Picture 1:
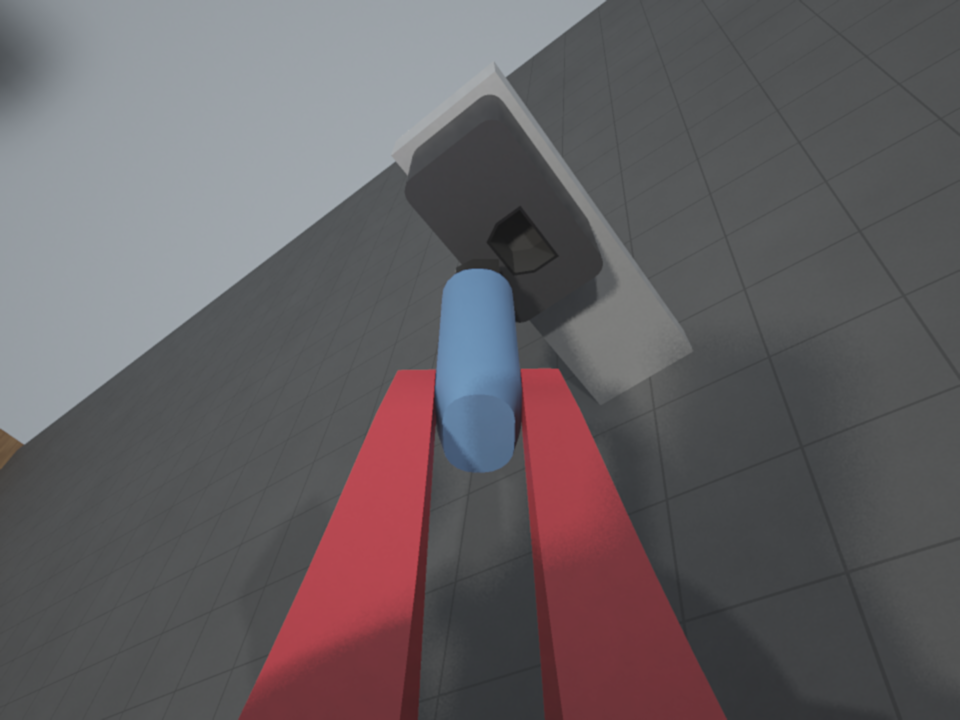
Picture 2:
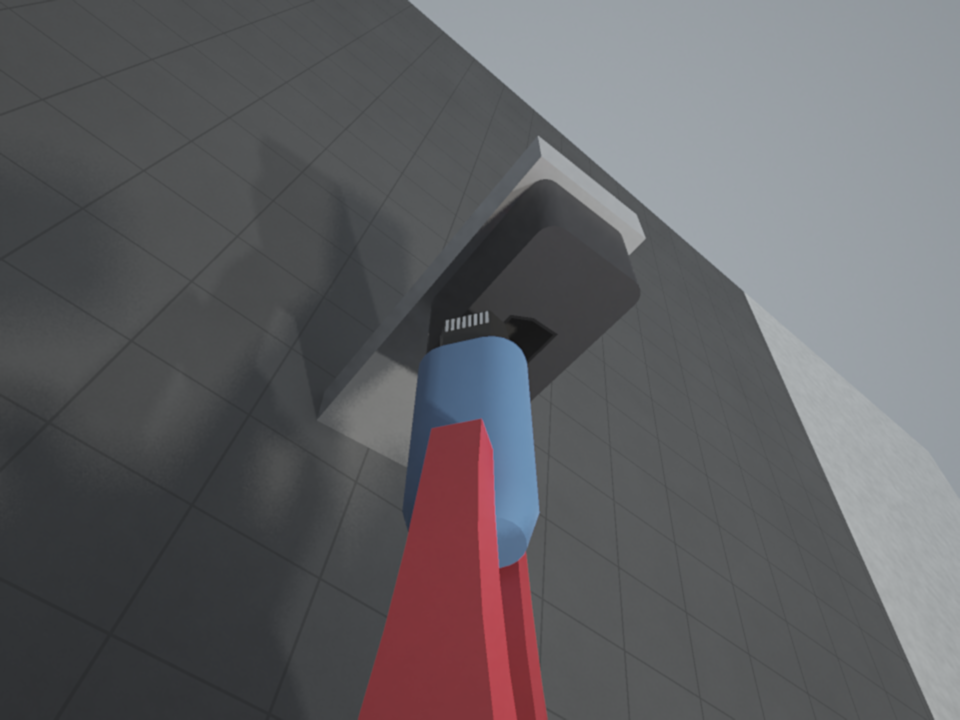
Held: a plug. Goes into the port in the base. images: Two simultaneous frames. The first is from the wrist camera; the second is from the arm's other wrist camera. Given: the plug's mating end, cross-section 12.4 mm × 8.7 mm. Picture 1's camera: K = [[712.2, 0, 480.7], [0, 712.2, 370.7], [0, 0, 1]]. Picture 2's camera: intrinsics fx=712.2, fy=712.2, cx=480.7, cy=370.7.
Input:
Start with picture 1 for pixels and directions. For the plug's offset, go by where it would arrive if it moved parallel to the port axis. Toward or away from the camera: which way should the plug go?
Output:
Toward the camera

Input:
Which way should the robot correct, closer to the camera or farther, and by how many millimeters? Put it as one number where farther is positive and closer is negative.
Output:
-5 mm

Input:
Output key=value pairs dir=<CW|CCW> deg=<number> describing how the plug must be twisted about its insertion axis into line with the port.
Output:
dir=CCW deg=37

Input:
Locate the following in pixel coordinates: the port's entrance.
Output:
(519, 245)

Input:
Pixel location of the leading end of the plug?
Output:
(477, 285)

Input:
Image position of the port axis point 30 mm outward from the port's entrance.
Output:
(529, 315)

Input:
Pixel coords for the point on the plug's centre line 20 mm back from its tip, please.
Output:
(477, 335)

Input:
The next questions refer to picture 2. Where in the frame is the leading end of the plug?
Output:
(473, 333)

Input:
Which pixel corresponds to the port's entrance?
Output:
(515, 344)

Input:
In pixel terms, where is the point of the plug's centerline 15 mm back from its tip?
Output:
(472, 384)

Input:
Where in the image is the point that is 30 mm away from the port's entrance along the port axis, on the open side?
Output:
(521, 449)

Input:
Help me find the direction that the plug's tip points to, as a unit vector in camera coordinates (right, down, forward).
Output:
[0.00, -0.61, 0.79]

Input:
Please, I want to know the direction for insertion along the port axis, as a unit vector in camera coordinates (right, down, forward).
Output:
[0.00, -0.61, 0.79]

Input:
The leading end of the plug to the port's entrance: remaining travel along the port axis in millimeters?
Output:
7 mm

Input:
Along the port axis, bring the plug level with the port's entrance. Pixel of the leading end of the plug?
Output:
(473, 314)

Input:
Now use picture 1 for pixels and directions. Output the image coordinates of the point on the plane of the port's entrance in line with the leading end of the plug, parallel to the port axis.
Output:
(477, 272)
